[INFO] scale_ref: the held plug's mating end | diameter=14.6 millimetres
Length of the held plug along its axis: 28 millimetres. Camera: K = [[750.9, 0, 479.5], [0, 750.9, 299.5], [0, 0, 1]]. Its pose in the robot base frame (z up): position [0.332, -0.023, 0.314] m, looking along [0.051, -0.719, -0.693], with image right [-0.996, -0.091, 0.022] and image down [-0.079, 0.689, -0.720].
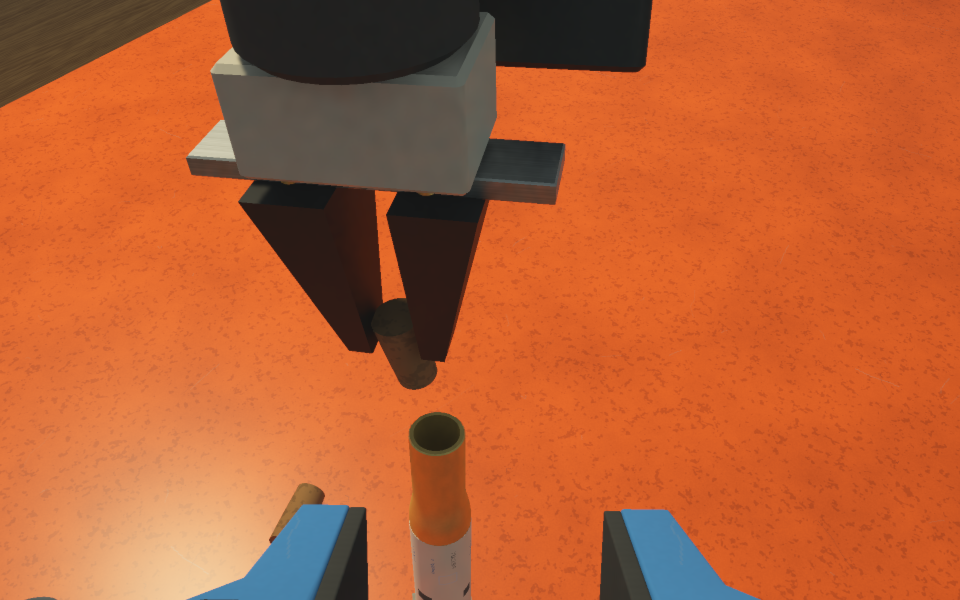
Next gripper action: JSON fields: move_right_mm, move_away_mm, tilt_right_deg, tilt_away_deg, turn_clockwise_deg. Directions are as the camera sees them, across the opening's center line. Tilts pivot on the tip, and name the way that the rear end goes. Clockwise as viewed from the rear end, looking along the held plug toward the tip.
{"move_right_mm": 5.2, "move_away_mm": -16.8, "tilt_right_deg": 11, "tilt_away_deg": 6, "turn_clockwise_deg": 0}

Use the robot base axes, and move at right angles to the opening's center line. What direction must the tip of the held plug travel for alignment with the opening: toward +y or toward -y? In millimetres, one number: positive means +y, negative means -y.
16

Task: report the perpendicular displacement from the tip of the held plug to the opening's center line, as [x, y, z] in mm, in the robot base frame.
[-8.1, 15.5, 1.3]

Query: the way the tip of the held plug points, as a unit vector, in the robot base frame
[-0.19, -0.06, -0.98]

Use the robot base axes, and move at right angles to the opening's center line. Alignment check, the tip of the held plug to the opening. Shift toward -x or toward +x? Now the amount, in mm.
-x, 8 mm

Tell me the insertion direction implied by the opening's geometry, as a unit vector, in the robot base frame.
[-0.02, 0.08, -1.00]

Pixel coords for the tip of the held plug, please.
(417, 373)

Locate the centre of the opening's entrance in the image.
(436, 432)

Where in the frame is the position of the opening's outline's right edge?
(460, 431)

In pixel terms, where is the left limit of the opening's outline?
(413, 434)

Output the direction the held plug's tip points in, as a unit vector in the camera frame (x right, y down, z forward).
[0.18, 0.68, 0.71]

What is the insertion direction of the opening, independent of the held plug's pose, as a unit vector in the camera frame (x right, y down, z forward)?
[-0.01, 0.77, 0.64]

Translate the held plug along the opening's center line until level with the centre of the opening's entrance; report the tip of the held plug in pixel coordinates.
(418, 395)
